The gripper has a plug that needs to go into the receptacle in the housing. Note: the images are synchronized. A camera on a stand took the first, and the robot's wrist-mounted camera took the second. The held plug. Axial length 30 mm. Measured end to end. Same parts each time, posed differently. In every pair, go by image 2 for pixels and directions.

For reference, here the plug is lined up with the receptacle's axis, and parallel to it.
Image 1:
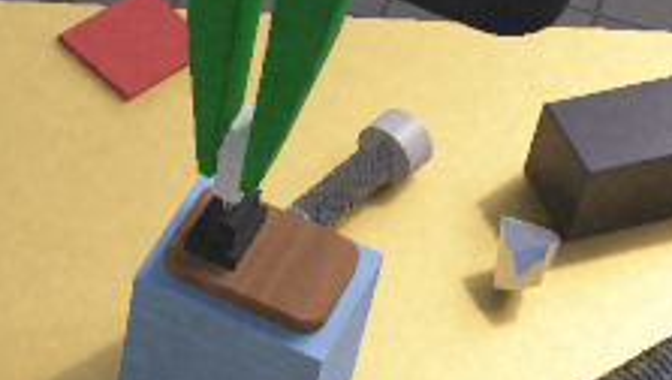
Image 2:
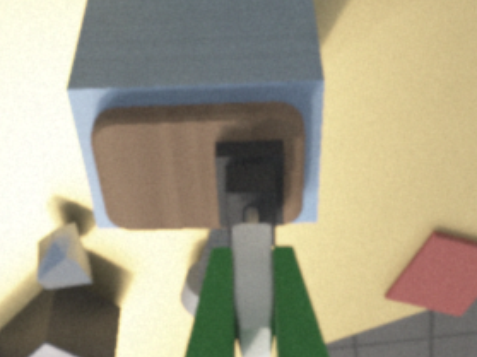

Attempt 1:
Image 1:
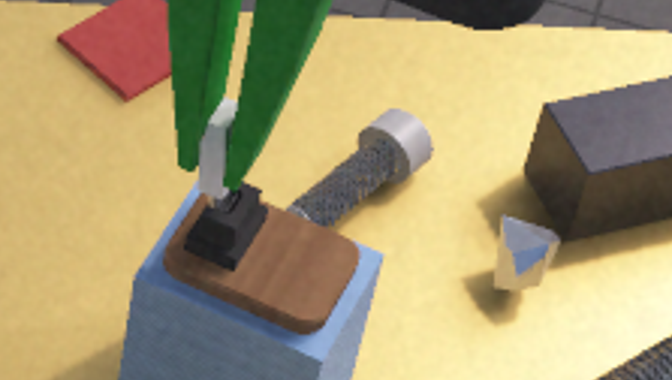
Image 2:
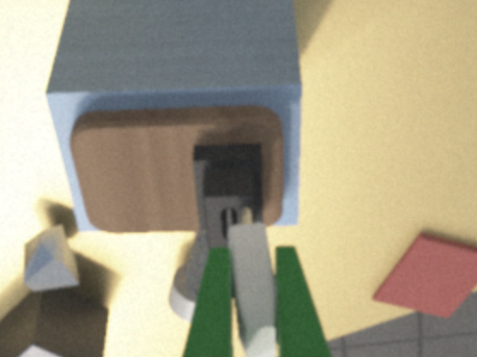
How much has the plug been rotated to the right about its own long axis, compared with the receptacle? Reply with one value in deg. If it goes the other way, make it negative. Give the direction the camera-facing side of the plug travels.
0
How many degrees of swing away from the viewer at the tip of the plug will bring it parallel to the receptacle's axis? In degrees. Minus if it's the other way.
0
